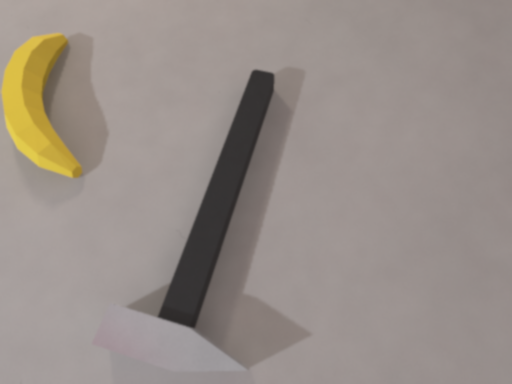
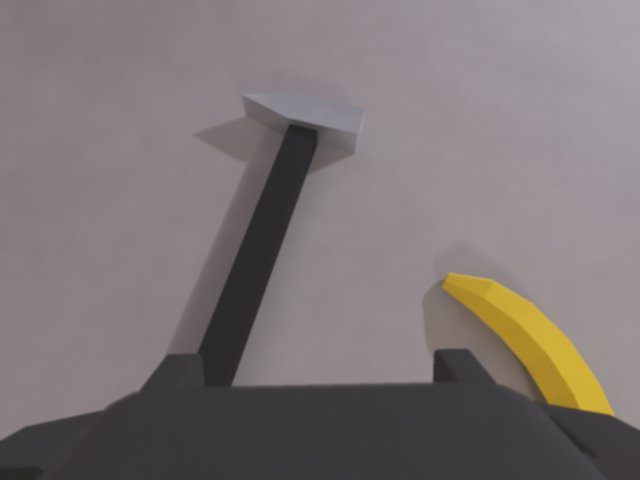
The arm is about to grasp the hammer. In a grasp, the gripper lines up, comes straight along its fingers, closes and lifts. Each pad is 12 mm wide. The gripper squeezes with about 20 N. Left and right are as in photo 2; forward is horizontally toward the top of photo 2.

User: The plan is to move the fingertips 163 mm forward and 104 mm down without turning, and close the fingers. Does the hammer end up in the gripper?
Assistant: Yes

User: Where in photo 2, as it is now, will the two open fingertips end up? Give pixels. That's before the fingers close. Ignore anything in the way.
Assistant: (272, 138) and (365, 136)

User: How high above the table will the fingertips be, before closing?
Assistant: 9 mm

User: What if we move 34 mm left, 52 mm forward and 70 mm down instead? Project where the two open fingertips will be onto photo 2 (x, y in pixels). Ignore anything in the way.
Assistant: (183, 280) and (313, 278)

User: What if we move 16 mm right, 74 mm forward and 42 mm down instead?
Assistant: (285, 212) and (426, 210)

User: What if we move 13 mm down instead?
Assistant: (215, 382) and (421, 378)

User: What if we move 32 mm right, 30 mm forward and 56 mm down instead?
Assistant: (322, 319) and (467, 316)
